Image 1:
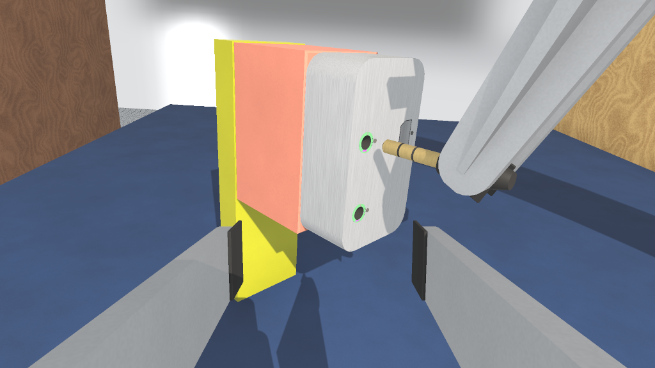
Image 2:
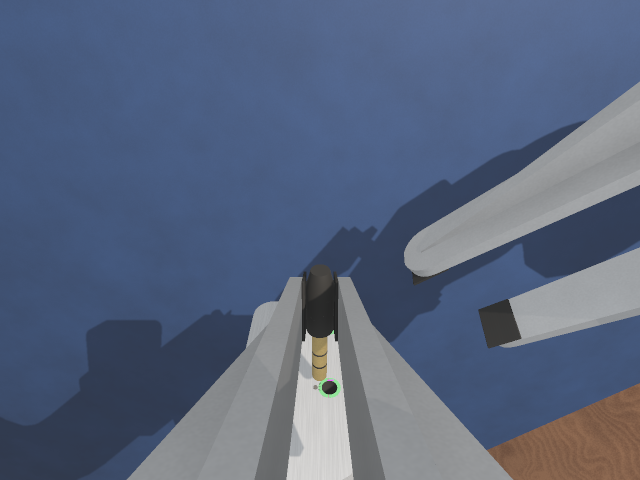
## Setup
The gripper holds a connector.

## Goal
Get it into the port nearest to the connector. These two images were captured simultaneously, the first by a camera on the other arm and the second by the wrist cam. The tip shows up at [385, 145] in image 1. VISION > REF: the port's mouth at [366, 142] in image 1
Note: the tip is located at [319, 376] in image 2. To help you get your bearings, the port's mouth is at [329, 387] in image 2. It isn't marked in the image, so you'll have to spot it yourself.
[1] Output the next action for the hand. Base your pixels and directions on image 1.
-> Move the connector 1 mm toward the bottom of the picture and 4 mm to the near side. Then slide it straight in.
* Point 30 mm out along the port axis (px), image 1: [421, 159]
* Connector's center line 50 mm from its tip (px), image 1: [490, 175]
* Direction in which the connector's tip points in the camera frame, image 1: [-0.70, -0.29, 0.66]
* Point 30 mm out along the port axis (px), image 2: [330, 341]
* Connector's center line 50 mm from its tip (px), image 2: [320, 288]
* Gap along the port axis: 8 mm
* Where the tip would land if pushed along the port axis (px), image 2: [319, 387]
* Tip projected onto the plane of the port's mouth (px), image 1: [372, 141]

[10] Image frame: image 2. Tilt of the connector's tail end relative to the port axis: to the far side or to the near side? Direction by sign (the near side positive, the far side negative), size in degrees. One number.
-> 1

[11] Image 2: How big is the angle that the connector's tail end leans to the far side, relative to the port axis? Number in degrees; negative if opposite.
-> -1
